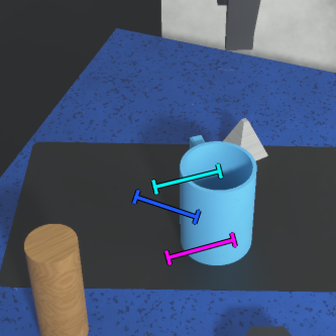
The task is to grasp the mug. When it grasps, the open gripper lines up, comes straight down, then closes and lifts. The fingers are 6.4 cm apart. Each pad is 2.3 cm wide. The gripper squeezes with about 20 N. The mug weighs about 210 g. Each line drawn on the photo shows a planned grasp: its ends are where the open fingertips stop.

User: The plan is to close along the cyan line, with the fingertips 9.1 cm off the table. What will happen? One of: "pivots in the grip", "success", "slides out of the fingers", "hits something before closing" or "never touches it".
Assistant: success
